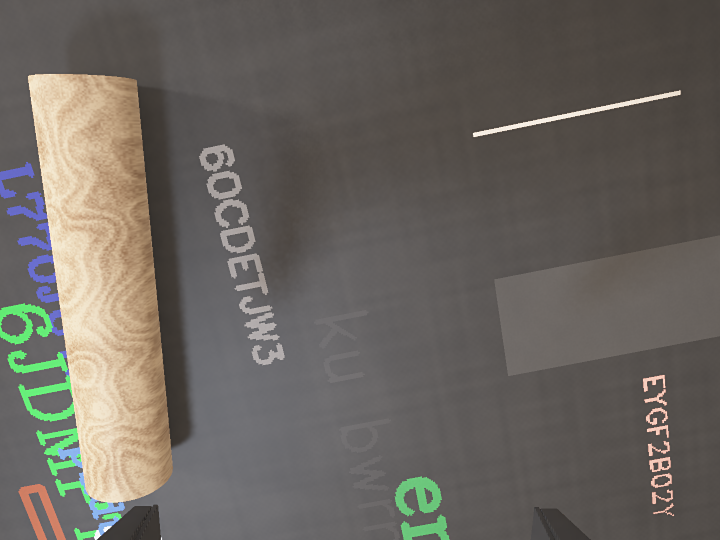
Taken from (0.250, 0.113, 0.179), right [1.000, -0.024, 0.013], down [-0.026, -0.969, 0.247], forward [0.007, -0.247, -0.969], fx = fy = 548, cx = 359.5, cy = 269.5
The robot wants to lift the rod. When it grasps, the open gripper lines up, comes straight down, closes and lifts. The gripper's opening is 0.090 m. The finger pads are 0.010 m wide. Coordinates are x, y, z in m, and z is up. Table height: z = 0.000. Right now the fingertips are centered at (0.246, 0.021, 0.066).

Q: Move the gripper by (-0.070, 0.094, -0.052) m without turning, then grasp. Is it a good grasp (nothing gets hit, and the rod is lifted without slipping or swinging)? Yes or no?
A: Yes

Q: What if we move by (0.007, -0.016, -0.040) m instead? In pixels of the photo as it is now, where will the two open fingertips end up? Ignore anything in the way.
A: (230, 478) and (511, 480)

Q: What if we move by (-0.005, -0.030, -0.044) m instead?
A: (201, 508) and (471, 509)
